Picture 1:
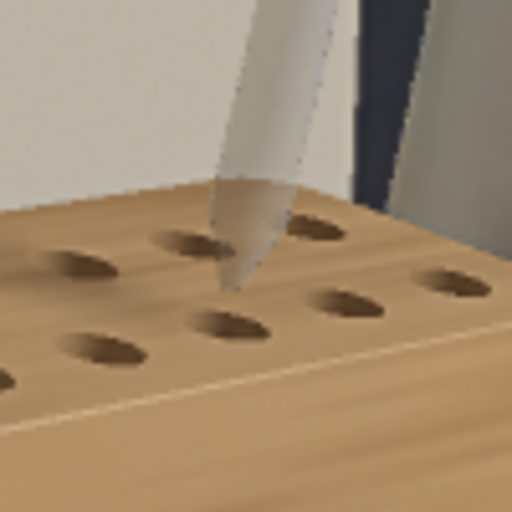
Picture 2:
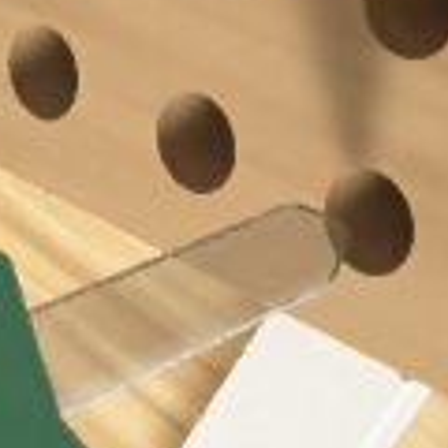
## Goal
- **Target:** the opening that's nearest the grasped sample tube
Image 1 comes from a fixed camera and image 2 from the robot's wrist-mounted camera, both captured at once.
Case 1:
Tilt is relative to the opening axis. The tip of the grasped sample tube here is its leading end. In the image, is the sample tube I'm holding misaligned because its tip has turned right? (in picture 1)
No
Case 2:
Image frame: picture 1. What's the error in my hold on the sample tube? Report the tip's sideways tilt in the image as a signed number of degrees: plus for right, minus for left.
-2°
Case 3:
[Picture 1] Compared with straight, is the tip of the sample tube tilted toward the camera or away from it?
The tip is tilted 12° toward the camera.
